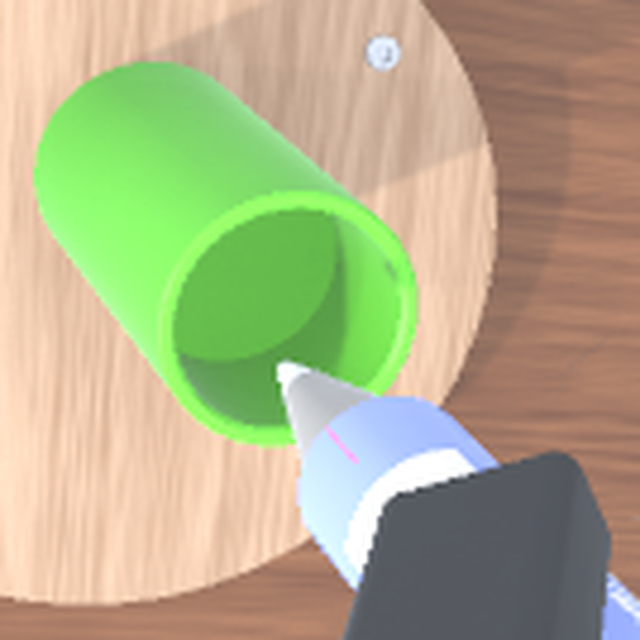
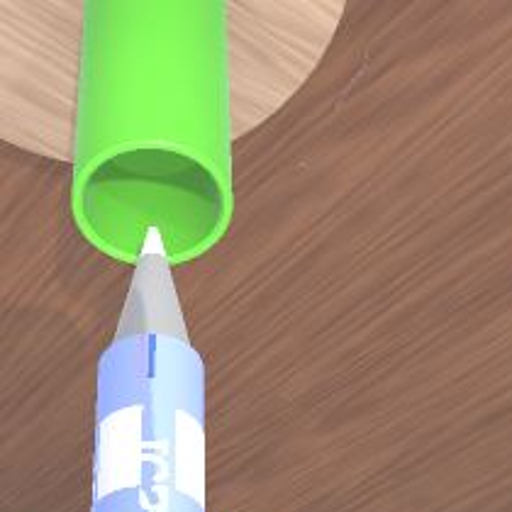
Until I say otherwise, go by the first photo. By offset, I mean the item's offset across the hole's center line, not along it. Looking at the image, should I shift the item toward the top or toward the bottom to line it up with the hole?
Shift it toward the top of the image.
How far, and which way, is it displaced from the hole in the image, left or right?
4 mm left
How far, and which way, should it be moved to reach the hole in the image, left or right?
4 mm right
